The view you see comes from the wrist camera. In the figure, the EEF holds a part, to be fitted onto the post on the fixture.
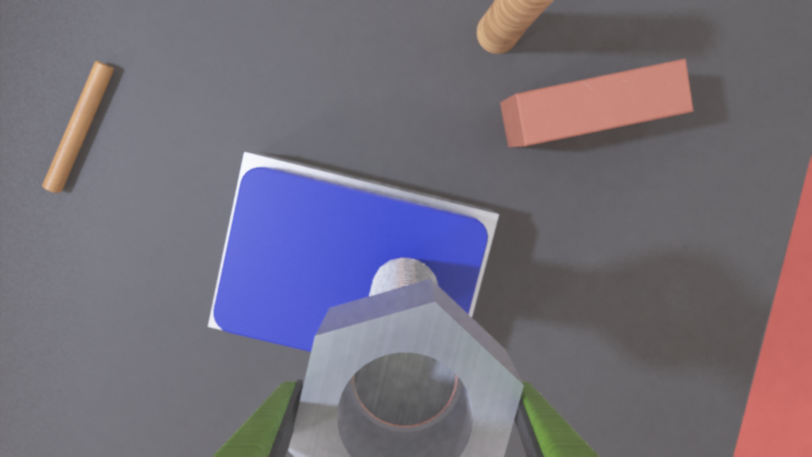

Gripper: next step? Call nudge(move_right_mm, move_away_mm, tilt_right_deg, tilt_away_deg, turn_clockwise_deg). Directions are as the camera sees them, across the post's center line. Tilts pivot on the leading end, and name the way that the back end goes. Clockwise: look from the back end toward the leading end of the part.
nudge(-0.2, 0.1, 0, 0, 0)
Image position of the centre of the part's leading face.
(405, 377)
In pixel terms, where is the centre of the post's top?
(404, 377)
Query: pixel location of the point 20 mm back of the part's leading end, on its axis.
(405, 417)
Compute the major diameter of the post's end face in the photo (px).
101 px
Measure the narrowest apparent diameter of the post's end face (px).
96 px
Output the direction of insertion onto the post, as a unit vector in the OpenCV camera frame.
[0.00, -0.12, 0.99]
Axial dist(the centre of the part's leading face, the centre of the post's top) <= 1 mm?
Yes
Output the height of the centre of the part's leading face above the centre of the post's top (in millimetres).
0.2 mm
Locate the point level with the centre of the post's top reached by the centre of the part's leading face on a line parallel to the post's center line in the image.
(405, 376)
